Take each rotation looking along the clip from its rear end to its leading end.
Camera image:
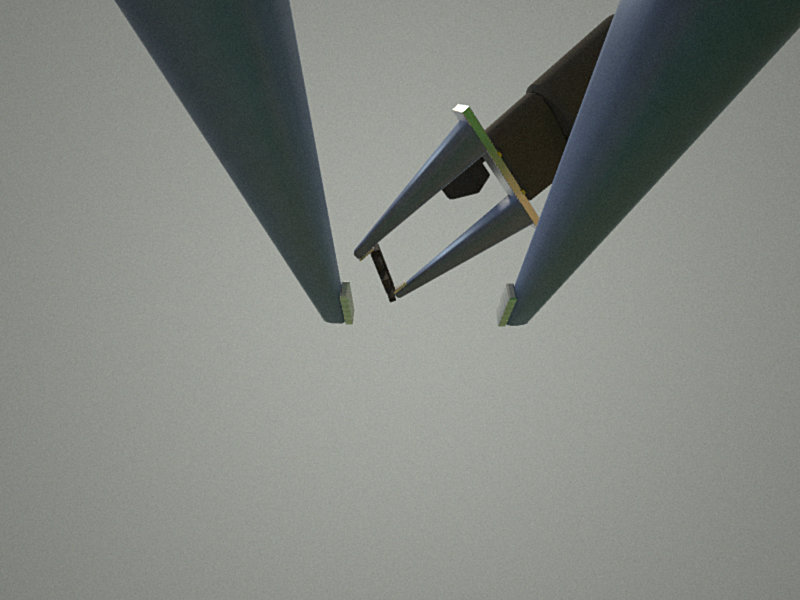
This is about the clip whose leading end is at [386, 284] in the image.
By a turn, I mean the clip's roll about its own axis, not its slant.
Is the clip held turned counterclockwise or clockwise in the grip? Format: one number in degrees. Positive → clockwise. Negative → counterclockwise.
-21
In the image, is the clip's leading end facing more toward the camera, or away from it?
Toward
